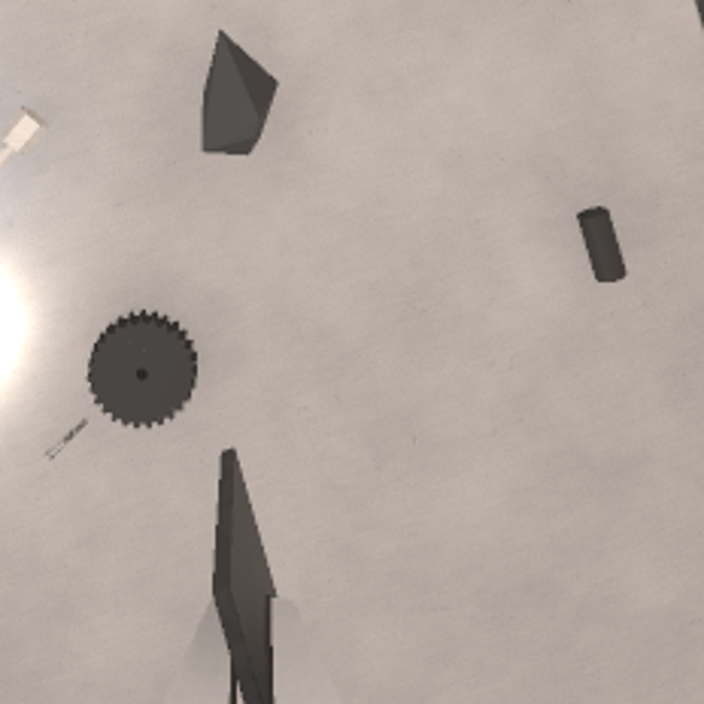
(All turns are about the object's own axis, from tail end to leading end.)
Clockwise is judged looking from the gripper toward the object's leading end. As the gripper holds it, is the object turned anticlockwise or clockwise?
anticlockwise
